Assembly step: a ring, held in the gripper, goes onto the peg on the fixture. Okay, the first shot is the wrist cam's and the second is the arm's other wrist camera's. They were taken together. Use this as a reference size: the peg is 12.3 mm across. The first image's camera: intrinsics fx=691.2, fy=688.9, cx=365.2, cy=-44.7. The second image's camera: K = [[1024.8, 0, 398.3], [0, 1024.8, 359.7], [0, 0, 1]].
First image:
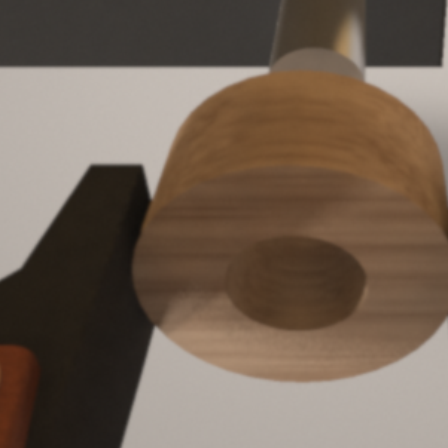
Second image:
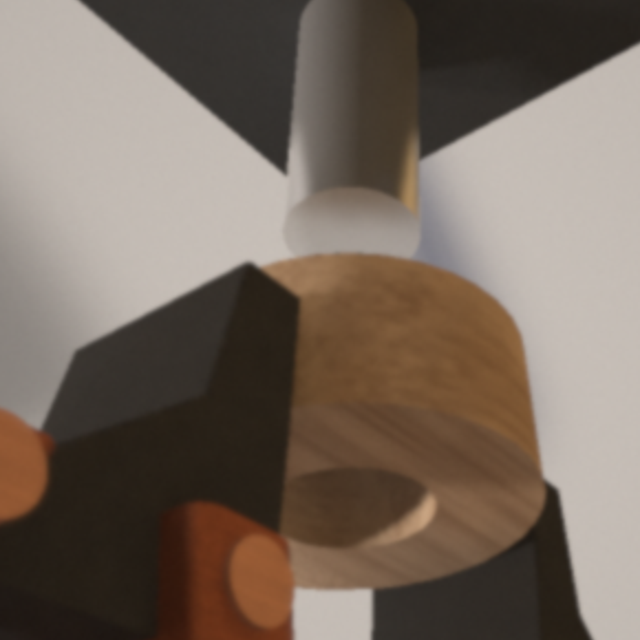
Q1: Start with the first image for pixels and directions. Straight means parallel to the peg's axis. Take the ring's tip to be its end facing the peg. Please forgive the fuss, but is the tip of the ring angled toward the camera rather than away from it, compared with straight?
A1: No

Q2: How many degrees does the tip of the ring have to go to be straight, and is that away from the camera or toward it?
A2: 3°, toward the camera

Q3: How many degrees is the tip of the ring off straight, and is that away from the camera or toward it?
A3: 3°, away from the camera
